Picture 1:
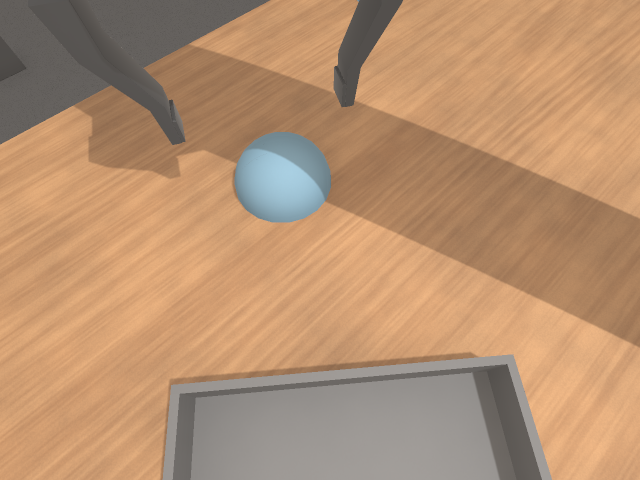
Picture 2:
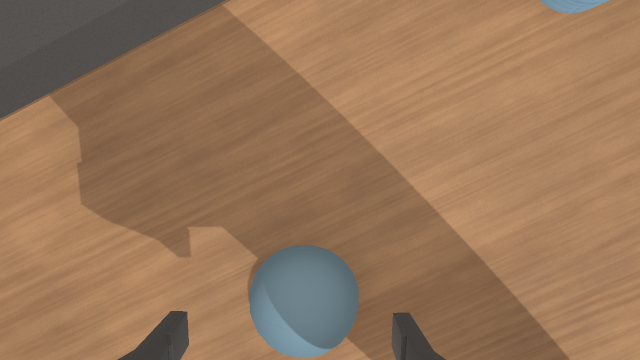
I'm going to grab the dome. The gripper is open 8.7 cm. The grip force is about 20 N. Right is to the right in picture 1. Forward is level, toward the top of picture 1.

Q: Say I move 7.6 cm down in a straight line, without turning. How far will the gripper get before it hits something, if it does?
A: About 4.9 cm
